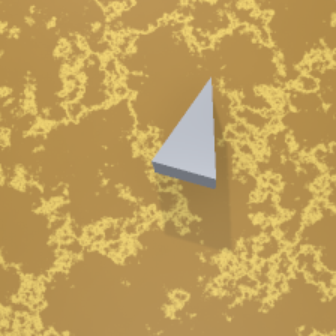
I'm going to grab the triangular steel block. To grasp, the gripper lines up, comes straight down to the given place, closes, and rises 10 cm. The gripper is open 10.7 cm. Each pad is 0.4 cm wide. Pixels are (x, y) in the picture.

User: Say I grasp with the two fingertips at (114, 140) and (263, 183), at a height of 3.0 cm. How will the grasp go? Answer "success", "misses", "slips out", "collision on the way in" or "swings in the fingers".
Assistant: success
